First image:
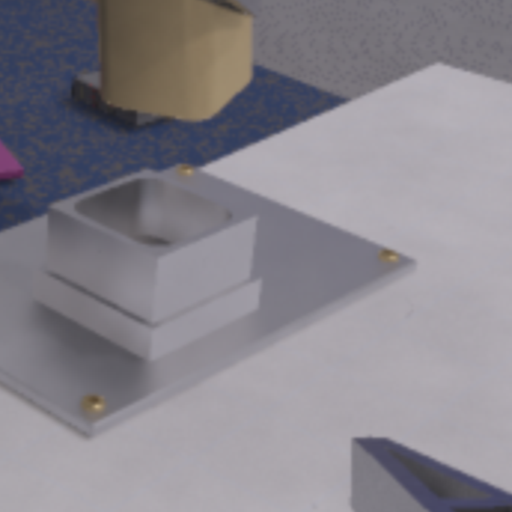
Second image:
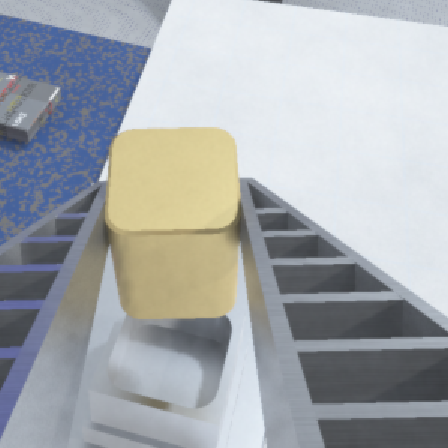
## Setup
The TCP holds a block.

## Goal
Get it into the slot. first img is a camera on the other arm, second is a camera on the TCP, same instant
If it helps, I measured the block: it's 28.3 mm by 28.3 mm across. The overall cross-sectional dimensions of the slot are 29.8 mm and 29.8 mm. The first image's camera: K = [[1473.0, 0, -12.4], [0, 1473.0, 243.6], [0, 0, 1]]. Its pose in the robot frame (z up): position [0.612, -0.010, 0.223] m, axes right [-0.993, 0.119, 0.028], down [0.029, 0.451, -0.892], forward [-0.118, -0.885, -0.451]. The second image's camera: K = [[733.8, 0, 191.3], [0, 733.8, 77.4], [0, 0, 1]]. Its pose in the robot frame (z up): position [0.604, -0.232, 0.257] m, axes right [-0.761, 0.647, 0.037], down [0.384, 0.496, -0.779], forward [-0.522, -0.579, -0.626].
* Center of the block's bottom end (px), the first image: [176, 89]
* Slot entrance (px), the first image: [152, 210]
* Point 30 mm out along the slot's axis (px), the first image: [163, 90]
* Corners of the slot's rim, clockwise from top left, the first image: [62, 206], [148, 174], [243, 214], [157, 251]
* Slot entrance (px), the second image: [171, 347]
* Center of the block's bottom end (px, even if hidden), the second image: [177, 266]
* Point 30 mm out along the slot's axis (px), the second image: [173, 280]
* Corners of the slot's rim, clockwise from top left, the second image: [135, 289], [236, 314], [212, 414], [100, 383]
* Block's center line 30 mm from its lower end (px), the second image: [174, 197]
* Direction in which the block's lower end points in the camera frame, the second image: [0.02, 0.70, 0.72]
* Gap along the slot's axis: 29.1 mm
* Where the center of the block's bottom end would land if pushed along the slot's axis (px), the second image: [175, 331]
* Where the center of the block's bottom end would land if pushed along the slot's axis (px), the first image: [165, 204]
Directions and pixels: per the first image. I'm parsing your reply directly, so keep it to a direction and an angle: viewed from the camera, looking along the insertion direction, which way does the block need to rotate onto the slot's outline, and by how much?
clockwise 15.5°
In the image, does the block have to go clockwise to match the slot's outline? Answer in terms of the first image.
Yes.
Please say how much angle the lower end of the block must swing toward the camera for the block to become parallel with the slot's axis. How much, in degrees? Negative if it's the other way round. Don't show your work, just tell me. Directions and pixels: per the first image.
5.0
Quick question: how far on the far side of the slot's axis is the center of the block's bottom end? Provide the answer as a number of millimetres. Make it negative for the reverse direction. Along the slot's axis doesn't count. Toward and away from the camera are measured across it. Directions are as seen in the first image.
3.9
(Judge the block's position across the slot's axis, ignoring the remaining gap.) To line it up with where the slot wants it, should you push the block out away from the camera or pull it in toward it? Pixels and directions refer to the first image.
Pull in
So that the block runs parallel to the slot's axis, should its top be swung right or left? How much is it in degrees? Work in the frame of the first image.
Right, 5.6 degrees
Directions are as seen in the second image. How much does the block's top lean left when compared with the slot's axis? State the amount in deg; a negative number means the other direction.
2.9
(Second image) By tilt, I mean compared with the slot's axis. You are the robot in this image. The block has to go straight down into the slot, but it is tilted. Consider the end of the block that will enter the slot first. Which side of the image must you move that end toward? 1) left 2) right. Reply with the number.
1
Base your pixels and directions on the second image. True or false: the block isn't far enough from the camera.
False
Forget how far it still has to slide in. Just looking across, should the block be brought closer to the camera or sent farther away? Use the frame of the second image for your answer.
closer
